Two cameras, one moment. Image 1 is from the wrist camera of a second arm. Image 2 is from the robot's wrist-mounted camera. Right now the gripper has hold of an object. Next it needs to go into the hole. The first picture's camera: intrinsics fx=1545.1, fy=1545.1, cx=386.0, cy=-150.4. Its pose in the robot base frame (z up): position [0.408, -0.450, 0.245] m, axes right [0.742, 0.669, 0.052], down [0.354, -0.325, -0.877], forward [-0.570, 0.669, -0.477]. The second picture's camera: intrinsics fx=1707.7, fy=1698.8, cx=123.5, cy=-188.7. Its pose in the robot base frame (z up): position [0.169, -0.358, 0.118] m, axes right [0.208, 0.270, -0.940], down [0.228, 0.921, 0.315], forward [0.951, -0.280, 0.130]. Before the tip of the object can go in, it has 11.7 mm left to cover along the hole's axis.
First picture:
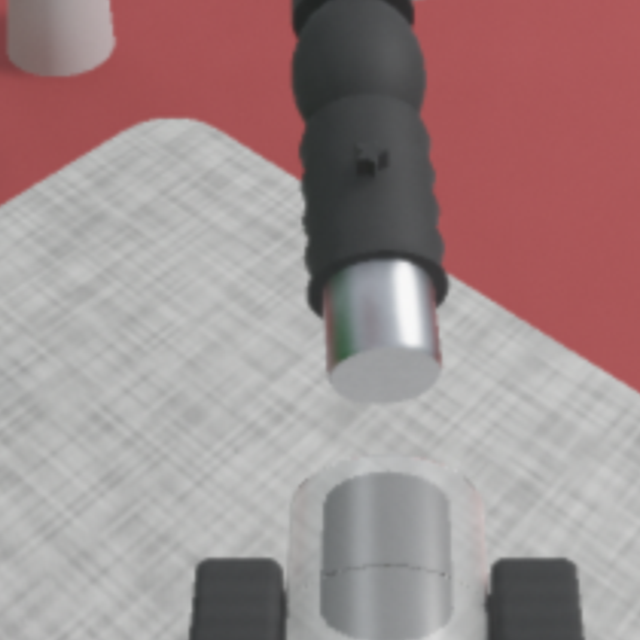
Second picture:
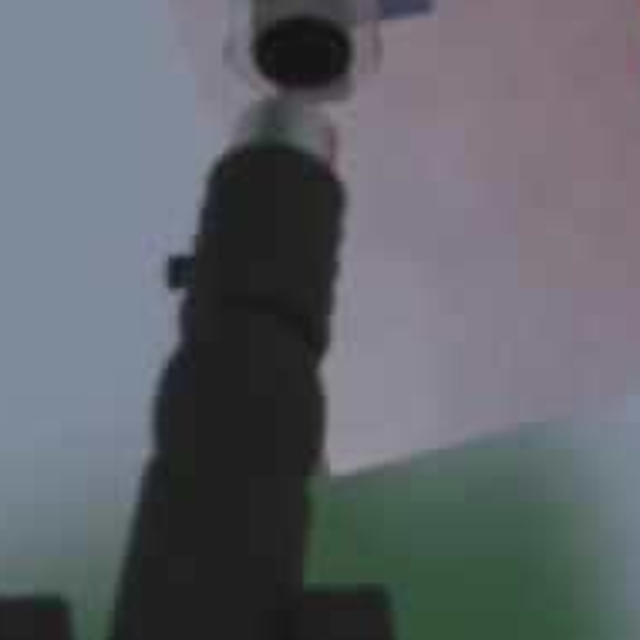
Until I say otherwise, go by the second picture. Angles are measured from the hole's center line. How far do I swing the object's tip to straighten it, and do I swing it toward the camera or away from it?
3.3°, toward the camera
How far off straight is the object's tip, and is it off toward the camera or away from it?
3.3°, away from the camera
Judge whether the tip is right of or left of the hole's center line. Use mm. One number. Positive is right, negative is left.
-2.1
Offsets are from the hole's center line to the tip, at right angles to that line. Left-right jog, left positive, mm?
-2.1 mm
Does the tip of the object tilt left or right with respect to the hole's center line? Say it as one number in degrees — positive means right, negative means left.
7.7
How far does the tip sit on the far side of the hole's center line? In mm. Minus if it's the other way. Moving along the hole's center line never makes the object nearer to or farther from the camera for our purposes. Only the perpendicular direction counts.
0.4
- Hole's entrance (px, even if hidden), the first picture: (386, 508)
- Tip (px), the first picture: (385, 376)
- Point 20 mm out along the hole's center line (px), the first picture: (386, 316)
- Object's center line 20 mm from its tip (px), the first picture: (369, 193)
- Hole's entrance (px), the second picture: (302, 53)
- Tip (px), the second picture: (285, 134)
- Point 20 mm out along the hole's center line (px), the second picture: (309, 192)
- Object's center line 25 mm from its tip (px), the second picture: (254, 322)
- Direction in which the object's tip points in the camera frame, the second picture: [0.19, -0.51, 0.84]
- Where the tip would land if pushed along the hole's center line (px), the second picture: (282, 56)
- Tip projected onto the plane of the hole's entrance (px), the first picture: (385, 494)
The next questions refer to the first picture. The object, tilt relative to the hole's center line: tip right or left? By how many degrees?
4.8° right
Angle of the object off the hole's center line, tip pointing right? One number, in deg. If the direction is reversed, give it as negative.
4.8
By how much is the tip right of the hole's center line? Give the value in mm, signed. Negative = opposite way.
-0.1
